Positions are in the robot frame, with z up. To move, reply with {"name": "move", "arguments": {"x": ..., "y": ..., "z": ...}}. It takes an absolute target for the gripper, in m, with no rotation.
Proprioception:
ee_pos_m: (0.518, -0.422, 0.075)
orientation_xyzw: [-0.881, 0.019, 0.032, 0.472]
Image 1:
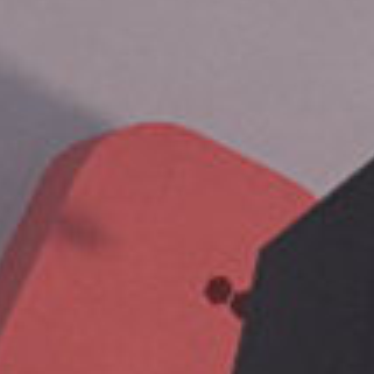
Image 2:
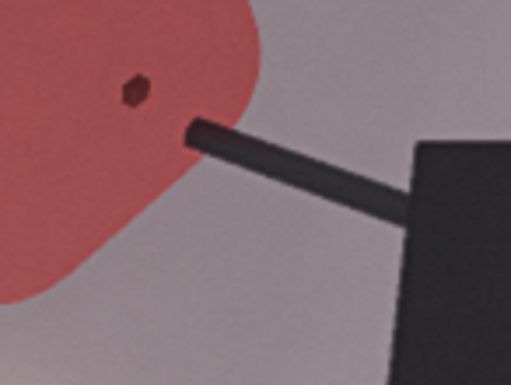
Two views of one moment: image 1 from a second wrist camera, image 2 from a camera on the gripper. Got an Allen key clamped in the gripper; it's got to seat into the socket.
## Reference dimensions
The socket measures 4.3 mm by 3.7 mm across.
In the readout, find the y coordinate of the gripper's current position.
-0.422
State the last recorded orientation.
[-0.881, 0.019, 0.032, 0.472]
